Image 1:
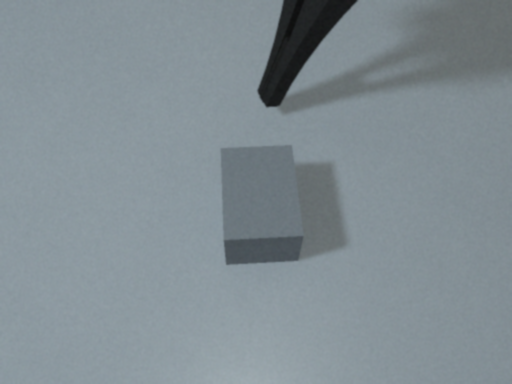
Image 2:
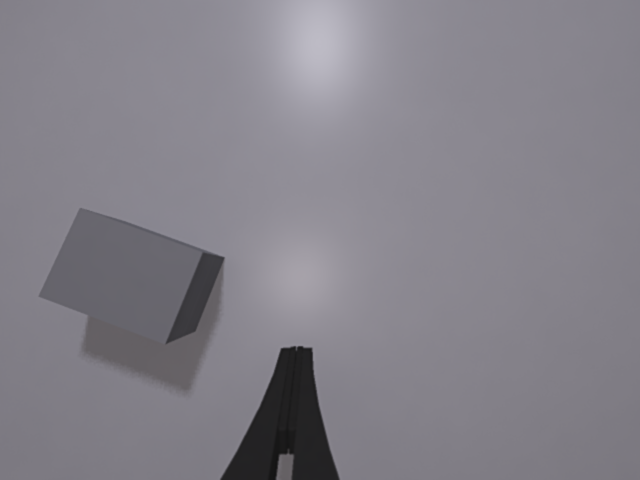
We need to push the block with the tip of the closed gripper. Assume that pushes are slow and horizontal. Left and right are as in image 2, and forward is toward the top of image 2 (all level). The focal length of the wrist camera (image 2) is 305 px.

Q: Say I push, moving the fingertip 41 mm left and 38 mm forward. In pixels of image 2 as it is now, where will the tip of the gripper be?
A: (186, 249)

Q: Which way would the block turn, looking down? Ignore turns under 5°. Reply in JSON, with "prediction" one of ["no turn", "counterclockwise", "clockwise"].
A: {"prediction": "counterclockwise"}
